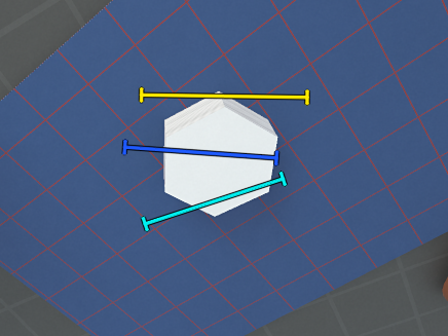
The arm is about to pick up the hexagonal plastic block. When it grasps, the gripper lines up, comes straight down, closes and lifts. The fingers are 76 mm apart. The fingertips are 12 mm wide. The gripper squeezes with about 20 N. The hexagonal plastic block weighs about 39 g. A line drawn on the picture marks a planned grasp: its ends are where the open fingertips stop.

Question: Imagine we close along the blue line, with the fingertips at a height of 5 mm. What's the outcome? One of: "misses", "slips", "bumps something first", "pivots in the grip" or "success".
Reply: success
